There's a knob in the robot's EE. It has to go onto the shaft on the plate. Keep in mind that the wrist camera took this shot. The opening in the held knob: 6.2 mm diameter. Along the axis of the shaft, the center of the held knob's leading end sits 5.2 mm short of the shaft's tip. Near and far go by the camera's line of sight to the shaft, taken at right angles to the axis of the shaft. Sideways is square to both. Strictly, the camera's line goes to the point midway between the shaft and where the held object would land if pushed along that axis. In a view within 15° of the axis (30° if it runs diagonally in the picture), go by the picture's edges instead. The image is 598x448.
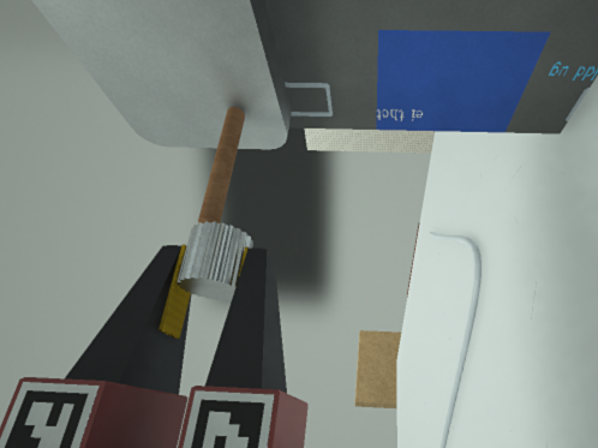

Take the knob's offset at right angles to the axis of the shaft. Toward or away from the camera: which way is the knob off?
Toward the camera

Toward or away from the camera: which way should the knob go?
Away from the camera
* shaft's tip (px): (208, 226)
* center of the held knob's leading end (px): (223, 237)
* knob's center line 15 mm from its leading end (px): (211, 287)
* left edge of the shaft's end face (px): (200, 224)
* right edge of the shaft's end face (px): (215, 228)
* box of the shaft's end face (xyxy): [200, 222, 215, 229]
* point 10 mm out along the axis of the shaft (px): (200, 257)
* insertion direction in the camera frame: [0.05, -0.92, 0.38]
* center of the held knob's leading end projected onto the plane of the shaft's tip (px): (226, 221)
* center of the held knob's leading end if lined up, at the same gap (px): (204, 241)
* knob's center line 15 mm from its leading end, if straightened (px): (211, 287)
